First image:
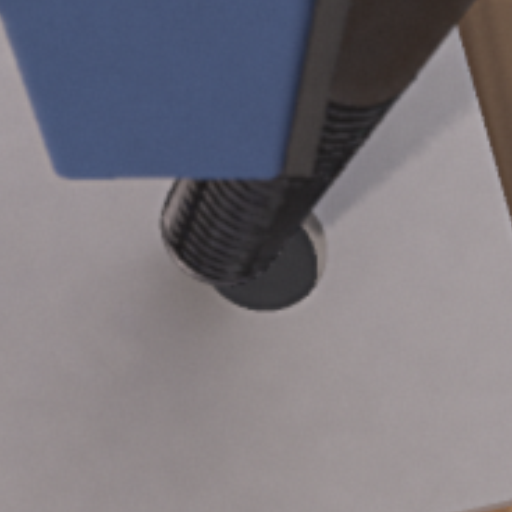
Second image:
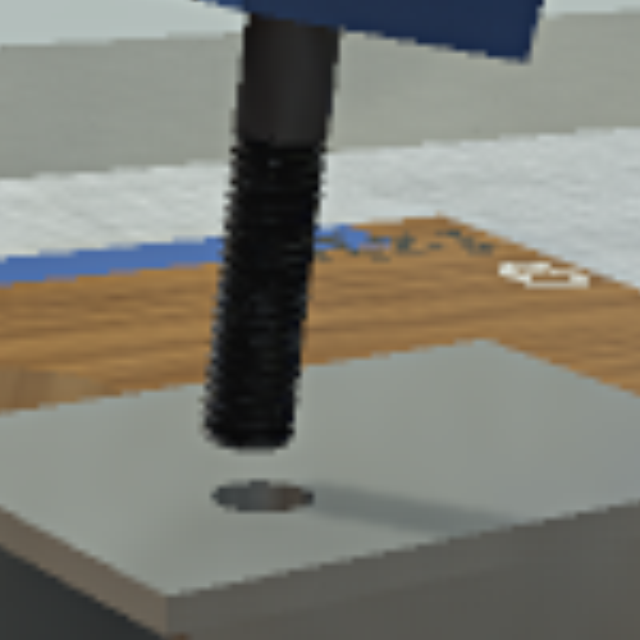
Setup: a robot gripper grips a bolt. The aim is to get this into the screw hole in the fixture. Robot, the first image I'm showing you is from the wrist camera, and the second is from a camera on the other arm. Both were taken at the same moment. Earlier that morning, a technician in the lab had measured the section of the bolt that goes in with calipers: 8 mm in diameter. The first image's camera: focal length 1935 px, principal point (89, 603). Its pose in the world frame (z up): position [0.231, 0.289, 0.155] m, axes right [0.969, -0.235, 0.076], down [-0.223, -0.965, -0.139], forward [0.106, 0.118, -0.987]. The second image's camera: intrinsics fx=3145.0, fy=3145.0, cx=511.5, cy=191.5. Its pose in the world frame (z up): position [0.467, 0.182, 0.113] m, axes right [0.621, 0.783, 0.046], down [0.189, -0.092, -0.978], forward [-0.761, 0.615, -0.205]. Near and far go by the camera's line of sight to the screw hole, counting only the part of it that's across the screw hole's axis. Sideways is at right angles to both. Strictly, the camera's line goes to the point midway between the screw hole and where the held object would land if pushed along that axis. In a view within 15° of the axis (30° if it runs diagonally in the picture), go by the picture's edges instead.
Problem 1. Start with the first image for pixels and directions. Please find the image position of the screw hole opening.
(263, 248)
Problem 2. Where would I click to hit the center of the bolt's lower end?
(219, 229)
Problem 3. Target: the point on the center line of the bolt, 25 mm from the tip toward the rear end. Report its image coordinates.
(341, 47)
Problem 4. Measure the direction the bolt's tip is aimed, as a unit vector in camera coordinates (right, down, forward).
[-0.18, 0.18, 0.97]
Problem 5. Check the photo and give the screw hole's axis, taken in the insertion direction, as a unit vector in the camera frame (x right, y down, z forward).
[-0.08, 0.14, 0.99]
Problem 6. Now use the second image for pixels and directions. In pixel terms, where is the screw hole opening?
(262, 496)
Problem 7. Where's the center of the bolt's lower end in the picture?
(246, 435)
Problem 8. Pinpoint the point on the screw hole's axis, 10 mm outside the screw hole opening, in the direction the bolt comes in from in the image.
(265, 379)
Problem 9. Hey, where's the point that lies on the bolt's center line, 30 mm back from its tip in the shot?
(286, 88)
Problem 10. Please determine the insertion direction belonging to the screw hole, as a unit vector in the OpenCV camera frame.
[-0.05, 0.98, 0.21]
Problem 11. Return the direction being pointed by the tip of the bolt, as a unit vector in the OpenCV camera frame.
[-0.13, 0.95, 0.28]
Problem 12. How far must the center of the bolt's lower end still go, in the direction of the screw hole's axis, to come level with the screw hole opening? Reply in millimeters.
4 mm
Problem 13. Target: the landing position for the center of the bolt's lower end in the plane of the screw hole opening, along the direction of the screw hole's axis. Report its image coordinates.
(244, 484)
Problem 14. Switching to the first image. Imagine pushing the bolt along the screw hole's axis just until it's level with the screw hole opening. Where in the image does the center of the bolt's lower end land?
(209, 251)
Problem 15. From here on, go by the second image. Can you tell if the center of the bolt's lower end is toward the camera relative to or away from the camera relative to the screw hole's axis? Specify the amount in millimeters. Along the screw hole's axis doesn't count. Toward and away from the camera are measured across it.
away, 3 mm
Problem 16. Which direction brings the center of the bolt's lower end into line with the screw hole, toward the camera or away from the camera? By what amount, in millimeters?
toward, 3 mm
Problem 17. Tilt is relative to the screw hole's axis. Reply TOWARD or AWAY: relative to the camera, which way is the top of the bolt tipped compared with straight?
TOWARD
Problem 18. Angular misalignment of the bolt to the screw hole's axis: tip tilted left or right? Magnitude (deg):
left, 5 degrees
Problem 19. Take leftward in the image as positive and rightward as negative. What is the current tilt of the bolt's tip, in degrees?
5°
